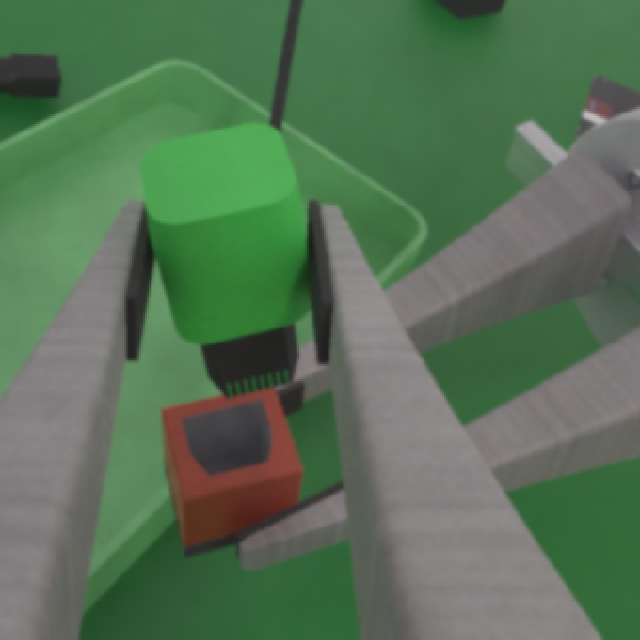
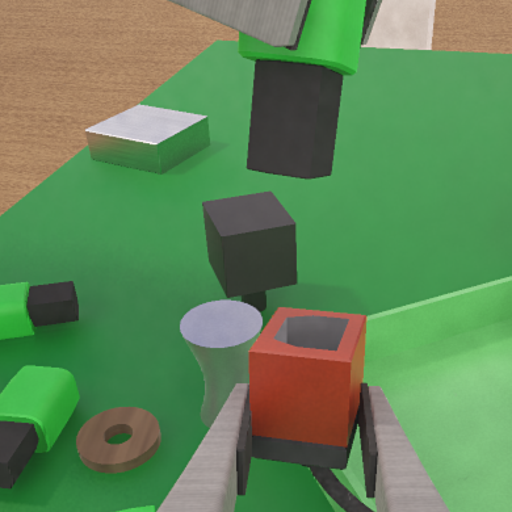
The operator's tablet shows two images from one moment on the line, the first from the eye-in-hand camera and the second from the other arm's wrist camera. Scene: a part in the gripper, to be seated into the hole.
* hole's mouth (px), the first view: (230, 438)
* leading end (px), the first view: (252, 361)
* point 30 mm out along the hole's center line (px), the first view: (233, 342)
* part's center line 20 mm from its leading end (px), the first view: (236, 278)
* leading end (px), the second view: (288, 173)
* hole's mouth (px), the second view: (311, 330)
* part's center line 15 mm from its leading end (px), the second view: (298, 80)
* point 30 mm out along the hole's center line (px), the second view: (314, 172)
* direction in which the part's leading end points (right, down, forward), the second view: [-0.12, 0.94, 0.31]
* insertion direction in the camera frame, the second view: [-0.03, 0.91, 0.42]
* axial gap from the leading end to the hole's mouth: 30 mm
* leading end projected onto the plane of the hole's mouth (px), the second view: (287, 332)
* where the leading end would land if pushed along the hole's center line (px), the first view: (246, 456)
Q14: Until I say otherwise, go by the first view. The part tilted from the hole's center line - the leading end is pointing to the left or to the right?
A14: right
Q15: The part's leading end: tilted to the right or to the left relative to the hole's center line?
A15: right
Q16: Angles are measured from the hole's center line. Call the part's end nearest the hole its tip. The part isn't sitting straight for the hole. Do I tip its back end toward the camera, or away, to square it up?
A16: Toward
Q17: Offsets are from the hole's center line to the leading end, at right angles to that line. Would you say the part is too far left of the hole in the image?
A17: No
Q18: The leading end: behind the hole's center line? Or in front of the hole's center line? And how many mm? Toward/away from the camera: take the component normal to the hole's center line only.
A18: 3 mm in front
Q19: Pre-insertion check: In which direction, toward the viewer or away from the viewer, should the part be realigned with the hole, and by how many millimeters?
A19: Away from the viewer, 3 mm
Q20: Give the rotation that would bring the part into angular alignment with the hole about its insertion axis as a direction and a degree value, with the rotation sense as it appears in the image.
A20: anticlockwise 4 deg
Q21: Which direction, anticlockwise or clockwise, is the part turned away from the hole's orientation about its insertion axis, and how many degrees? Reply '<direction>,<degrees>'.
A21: clockwise,4
